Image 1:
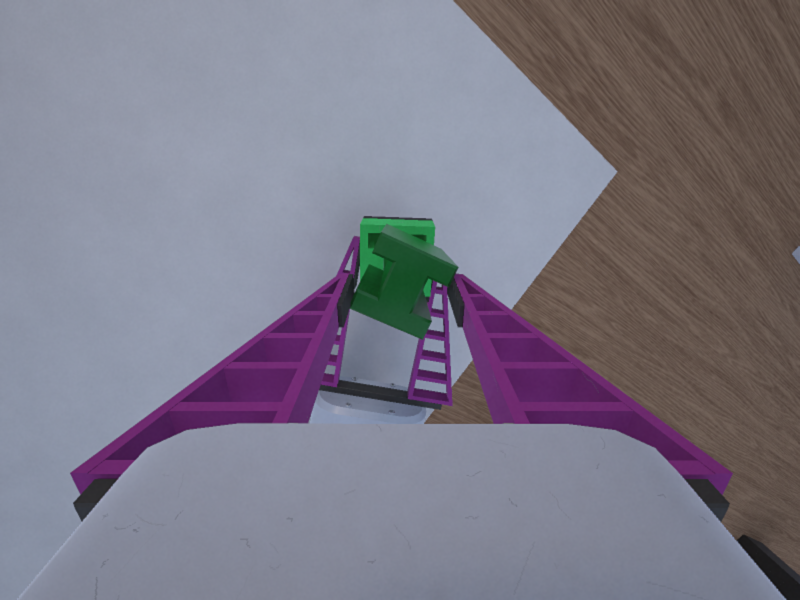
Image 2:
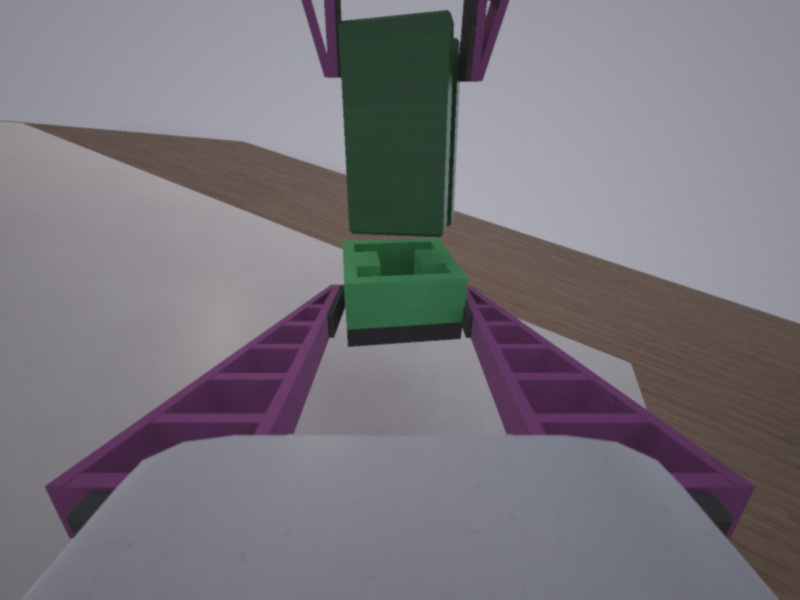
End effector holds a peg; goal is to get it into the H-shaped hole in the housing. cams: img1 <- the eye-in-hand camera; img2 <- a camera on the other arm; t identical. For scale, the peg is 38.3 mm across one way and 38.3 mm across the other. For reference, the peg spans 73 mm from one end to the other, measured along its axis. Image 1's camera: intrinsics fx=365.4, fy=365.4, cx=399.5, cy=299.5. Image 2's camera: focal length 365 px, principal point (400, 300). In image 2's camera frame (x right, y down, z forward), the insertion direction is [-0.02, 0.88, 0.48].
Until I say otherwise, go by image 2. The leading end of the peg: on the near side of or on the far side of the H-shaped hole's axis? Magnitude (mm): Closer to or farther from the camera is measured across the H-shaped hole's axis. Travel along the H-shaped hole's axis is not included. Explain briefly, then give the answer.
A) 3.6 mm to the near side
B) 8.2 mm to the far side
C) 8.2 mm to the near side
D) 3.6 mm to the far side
Image 2: tip at (405, 228), H-shaped hole at (398, 257)
Image 1: tip at (401, 263), H-shaped hole at (396, 261)
Let g be the gap along the axis, d the offset away from image 2's camera, and s the offset to the right in image 2
s ≈ 2.9 mm
In image 2 it looks 12.8 mm out along the axis: 0.93 g + 0.37 d = 12.8
In image 1 it looks 0.8 mm out along the axis: 0.3 g - 0.94 d + 0.15 s = 0.8
Solving: g = 12.3 mm, d = 3.6 mm
So: D
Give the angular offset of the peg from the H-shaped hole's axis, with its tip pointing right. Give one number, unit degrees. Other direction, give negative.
1
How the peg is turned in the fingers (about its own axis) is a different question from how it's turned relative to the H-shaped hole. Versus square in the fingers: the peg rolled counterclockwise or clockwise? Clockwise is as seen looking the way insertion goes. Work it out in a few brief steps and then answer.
Across its tip, its midline runs from (367, 227) to (446, 229)
Square in the fingers, that would run from (365, 229) to (444, 227)
So it's rolled about 24° clockwise
So: clockwise
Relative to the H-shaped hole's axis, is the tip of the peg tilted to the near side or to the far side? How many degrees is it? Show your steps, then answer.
If it were straight, the peg would be seen about 73° from end-on
It's seen about 81° from end-on
Its back end leans 81 - 73 = 8° to the far side, so its tip points to the near side
So: near side, 8°
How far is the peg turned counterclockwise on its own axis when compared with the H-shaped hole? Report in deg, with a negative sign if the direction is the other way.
-22
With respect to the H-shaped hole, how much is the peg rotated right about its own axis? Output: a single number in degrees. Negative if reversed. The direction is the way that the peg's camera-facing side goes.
-22
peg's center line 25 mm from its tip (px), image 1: (402, 270)
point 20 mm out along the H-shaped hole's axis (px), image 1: (396, 271)
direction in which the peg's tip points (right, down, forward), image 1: [0.00, -0.25, 0.97]
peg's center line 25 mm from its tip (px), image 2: (405, 168)
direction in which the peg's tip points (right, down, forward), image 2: [0.01, 0.94, 0.34]
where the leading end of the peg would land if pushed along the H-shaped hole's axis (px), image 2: (404, 254)
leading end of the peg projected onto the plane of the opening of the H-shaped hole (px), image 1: (401, 257)
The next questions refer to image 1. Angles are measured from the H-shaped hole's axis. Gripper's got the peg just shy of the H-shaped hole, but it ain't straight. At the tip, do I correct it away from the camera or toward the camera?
Toward
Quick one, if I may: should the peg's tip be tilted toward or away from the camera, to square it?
Toward
